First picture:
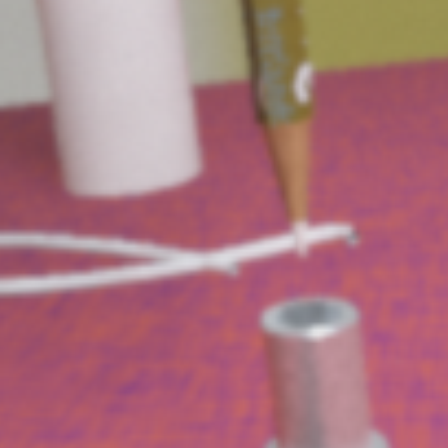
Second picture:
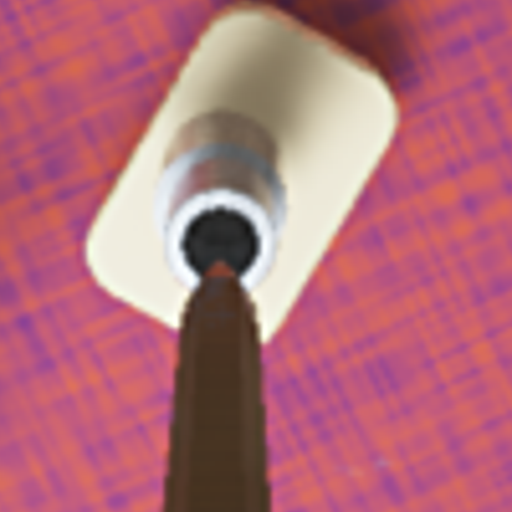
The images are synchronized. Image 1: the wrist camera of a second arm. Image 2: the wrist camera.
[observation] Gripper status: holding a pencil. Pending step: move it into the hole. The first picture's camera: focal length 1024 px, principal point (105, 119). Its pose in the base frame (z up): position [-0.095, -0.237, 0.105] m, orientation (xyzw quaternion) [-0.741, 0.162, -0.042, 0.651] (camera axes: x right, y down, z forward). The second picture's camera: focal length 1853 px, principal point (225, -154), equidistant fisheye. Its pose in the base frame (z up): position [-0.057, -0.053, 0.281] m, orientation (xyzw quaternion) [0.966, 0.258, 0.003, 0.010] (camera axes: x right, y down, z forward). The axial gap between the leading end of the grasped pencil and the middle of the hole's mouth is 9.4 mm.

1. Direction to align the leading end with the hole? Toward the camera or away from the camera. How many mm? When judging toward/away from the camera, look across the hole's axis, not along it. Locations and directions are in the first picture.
0.1 mm away

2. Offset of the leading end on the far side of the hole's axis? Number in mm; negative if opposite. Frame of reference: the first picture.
-0.1

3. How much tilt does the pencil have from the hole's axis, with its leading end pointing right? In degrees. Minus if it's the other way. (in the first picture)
0

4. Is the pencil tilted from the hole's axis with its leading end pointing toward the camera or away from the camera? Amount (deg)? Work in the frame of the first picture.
0°

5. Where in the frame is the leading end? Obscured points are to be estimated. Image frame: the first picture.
(302, 254)

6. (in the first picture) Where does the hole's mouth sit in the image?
(308, 314)

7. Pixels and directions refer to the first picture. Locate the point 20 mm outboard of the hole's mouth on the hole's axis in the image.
(292, 185)

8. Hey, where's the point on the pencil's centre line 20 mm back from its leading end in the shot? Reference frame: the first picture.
(285, 123)

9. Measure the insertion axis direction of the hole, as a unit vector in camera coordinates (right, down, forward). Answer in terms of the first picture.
[0.15, 0.98, 0.15]

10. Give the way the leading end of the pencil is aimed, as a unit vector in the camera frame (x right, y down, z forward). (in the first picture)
[0.15, 0.98, 0.15]

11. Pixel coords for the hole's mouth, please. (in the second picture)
(220, 245)

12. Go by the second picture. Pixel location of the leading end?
(220, 264)

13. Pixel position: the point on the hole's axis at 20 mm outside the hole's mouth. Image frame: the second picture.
(220, 284)

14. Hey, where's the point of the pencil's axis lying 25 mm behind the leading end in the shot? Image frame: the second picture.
(219, 319)

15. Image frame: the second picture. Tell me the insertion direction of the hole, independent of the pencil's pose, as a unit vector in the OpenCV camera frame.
[0.00, -0.02, 1.00]

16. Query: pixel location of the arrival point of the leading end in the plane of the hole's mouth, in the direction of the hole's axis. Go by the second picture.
(220, 246)

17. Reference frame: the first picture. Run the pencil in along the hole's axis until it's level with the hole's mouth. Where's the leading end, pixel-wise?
(309, 314)
